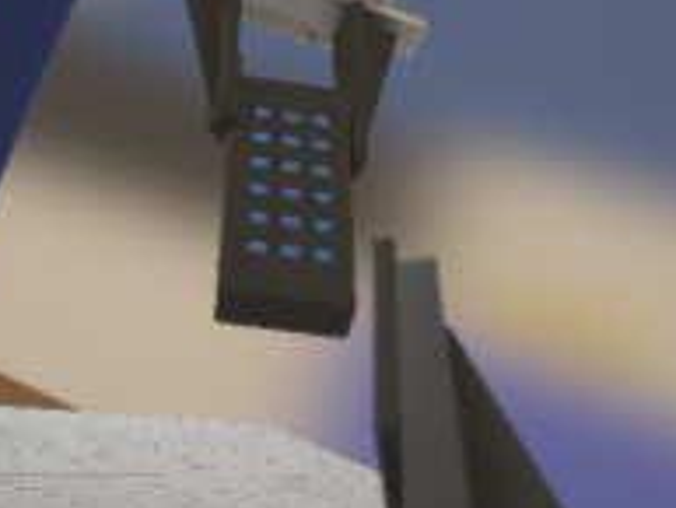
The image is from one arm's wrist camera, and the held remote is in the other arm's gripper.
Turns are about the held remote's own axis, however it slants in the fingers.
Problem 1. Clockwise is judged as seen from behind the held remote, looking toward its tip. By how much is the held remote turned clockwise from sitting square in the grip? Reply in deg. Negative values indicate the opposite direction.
14.1
